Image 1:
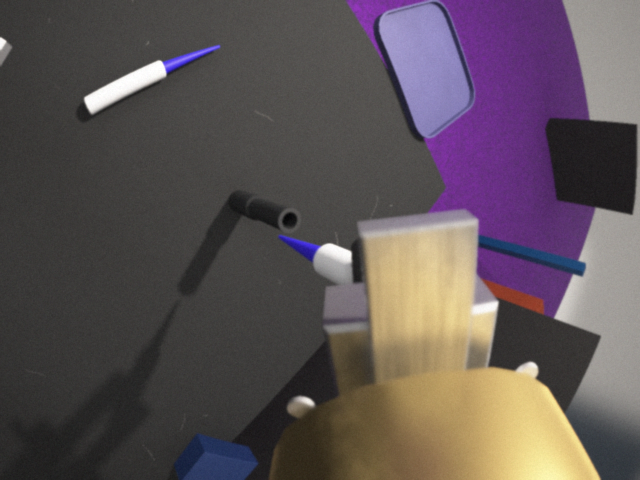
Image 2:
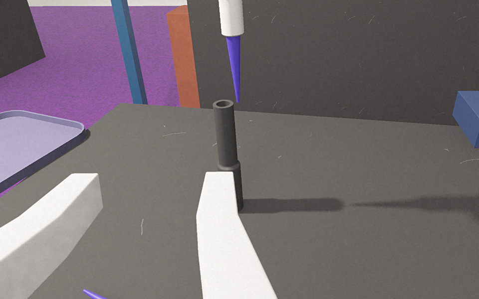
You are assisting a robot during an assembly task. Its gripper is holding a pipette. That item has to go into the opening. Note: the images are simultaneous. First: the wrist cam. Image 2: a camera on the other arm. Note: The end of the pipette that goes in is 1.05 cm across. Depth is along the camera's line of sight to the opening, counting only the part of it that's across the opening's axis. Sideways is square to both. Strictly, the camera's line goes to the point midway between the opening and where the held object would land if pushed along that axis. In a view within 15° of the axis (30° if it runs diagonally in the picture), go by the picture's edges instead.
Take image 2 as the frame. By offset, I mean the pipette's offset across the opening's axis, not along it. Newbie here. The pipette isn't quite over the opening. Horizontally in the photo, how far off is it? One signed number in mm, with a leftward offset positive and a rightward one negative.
-12.1 mm

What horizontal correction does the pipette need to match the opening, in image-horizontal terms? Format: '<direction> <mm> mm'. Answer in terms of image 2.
left 12.1 mm

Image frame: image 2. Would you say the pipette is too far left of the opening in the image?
No

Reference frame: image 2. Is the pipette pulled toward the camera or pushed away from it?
pulled

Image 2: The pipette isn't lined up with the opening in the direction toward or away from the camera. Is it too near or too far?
Too near

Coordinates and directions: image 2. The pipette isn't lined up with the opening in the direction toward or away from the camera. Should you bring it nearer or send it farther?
Farther
